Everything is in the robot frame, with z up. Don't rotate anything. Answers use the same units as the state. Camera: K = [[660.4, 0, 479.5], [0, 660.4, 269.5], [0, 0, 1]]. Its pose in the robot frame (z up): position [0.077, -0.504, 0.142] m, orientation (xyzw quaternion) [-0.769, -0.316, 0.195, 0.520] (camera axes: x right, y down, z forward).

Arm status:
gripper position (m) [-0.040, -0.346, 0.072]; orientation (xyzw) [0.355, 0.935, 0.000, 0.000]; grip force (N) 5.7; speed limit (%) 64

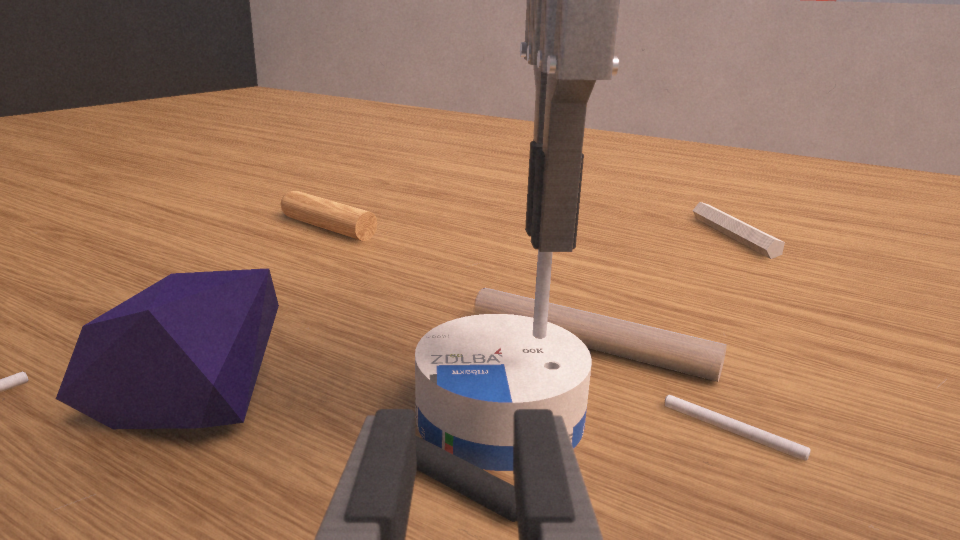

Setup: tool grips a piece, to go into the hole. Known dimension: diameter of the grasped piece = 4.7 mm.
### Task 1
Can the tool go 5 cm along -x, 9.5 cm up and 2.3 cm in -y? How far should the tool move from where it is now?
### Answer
[-0.050, -0.023, 0.095]
